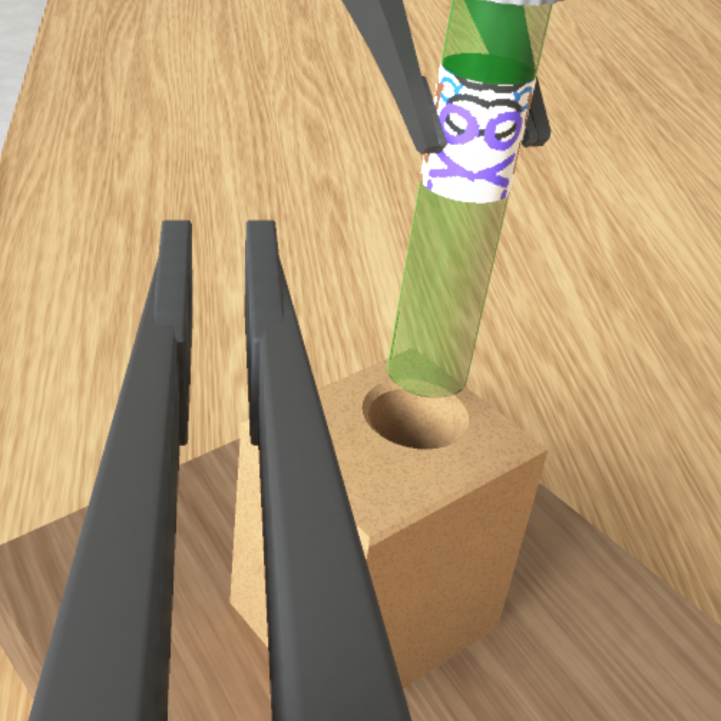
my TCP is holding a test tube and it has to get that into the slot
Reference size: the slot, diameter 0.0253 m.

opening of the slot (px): [415, 412]
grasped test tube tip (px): [426, 376]
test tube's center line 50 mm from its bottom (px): [459, 211]
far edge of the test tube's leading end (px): [429, 357]
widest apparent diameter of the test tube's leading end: 73 px
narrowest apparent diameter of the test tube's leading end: 40 px
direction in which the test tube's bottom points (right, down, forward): [-0.06, 0.86, 0.51]

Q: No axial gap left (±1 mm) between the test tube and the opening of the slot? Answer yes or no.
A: no
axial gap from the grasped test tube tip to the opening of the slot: 11.6 mm
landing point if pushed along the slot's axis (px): [420, 408]

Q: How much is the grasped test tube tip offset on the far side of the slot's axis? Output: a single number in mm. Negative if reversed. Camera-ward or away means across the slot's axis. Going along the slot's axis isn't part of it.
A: 2.1

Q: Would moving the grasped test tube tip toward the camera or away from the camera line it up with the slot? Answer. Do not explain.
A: toward

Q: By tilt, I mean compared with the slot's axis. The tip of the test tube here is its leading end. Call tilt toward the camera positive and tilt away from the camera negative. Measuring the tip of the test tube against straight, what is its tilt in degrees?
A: +4°
